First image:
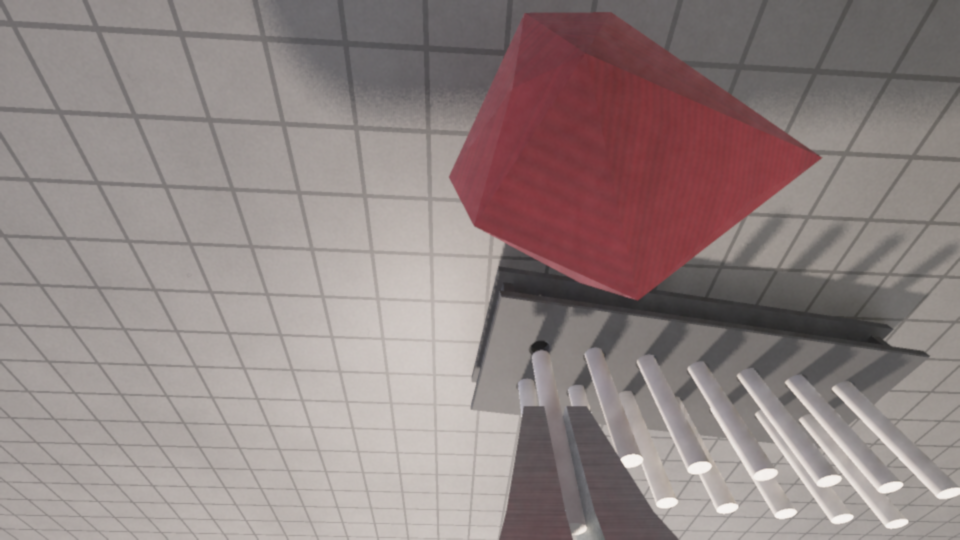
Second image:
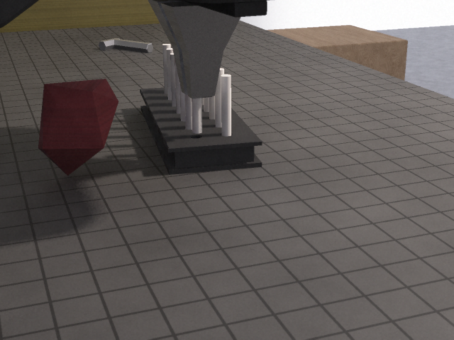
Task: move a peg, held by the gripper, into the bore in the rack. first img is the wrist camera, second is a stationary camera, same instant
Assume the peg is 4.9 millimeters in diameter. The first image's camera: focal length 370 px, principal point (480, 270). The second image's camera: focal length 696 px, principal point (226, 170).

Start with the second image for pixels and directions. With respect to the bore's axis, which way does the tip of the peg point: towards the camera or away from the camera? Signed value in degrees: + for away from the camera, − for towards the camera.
0
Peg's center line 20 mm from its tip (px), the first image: (553, 422)
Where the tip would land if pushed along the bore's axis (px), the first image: (539, 350)
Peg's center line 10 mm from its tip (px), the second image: (196, 112)
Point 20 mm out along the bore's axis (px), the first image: (551, 411)
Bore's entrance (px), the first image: (540, 348)
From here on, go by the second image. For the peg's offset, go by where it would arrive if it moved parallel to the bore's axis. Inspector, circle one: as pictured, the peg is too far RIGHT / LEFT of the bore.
Right
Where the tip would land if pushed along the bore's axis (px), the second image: (197, 136)
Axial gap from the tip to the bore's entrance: 2.3 mm
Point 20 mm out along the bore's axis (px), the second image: (194, 97)
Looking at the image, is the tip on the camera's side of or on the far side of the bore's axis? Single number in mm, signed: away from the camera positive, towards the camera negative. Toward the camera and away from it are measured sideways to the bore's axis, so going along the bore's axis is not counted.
0.3
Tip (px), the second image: (197, 132)
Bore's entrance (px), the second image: (195, 136)
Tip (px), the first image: (540, 357)
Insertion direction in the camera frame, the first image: [0.00, -0.55, 0.84]
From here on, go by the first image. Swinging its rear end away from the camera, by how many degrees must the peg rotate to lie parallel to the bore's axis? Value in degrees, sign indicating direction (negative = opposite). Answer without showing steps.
0
